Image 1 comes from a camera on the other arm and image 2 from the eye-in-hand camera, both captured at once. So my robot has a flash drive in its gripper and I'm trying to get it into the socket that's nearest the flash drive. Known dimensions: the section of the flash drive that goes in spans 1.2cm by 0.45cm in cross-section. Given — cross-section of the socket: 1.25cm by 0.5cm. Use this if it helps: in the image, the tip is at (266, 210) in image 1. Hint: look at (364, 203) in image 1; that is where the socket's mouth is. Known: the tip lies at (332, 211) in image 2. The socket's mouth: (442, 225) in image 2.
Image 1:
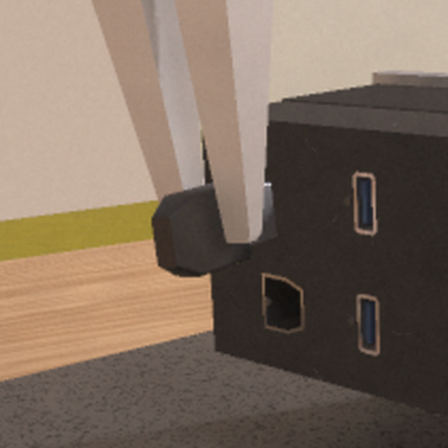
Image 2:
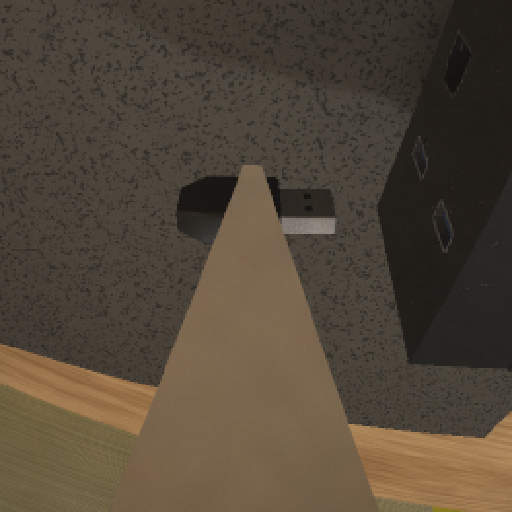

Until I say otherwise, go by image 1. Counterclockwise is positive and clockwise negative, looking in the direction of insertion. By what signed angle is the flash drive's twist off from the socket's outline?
+6°
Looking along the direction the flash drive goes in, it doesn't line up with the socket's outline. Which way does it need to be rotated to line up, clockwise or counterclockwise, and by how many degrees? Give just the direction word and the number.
clockwise 6
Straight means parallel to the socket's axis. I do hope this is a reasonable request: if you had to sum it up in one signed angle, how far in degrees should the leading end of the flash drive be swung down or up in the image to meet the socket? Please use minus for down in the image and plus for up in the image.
-3°
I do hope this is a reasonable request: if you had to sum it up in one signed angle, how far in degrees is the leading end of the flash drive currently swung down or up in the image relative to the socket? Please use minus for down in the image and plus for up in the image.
+3°
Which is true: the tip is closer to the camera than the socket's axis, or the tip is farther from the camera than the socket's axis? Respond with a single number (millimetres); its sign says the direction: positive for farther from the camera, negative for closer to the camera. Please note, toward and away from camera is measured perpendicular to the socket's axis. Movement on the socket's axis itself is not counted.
+1
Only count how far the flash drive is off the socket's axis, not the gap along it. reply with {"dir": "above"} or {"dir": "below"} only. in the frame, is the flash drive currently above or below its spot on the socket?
{"dir": "above"}
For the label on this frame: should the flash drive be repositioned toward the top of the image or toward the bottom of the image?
Bottom
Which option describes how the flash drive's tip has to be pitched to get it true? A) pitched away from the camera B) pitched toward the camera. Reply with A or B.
B
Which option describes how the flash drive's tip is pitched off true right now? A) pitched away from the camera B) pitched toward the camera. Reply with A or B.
A
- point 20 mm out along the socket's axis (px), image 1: (302, 218)
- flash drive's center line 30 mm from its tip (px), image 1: (177, 237)
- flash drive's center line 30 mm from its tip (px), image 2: (198, 208)
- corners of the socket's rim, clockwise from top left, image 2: (441, 201), (452, 235), (444, 250), (434, 217)
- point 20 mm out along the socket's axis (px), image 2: (364, 214)
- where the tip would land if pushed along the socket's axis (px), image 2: (448, 227)
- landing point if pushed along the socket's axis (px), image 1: (357, 189)
